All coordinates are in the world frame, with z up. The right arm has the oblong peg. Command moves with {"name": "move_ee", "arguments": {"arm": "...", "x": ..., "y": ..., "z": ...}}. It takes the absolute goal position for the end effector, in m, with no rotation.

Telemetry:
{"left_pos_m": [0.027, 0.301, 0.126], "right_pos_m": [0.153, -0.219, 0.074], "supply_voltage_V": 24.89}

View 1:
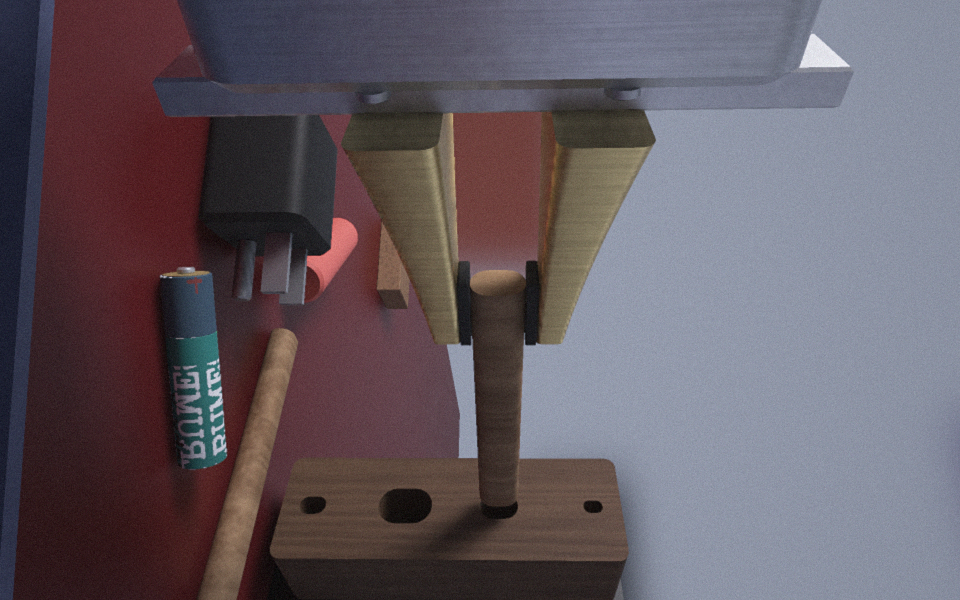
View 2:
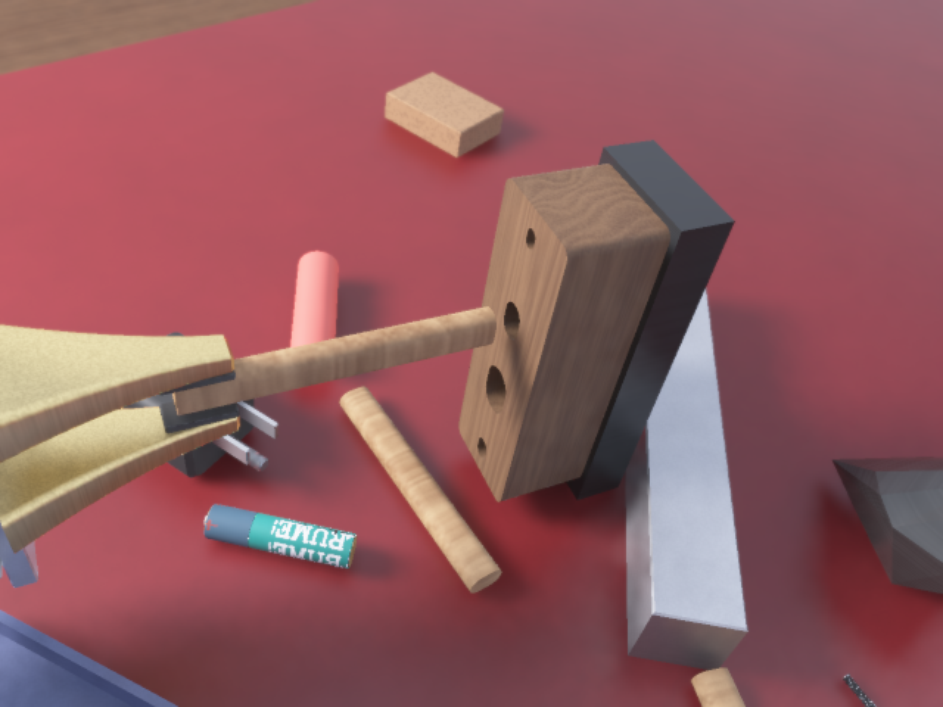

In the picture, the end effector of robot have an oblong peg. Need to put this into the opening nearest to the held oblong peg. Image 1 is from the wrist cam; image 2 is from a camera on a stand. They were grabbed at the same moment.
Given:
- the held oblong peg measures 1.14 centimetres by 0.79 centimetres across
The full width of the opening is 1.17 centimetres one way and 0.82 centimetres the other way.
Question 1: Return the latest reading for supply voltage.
24.89 V
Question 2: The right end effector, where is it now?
[0.153, -0.219, 0.074]
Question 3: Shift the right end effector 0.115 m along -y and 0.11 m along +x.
{"name": "move_ee", "arguments": {"arm": "right", "x": 0.263, "y": -0.334, "z": 0.074}}
